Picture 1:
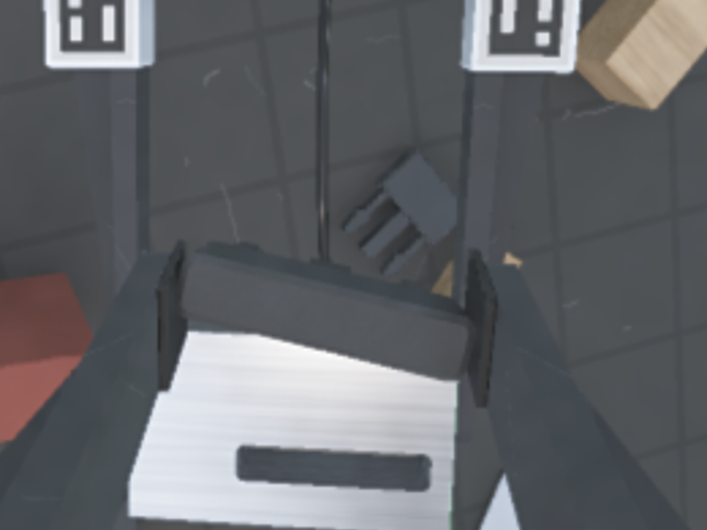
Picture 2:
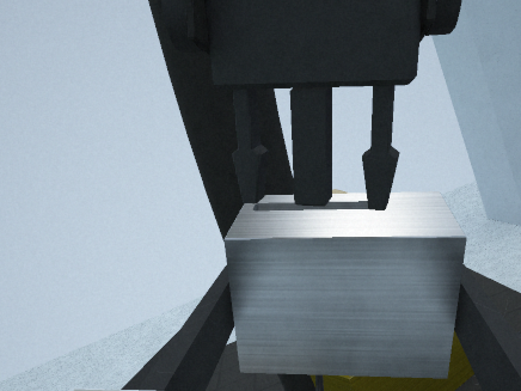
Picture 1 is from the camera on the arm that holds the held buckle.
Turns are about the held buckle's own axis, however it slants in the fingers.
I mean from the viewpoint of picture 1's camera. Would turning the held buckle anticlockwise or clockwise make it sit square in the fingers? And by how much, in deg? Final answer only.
anticlockwise, 12°
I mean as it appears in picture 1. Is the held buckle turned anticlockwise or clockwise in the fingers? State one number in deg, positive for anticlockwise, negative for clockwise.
-12
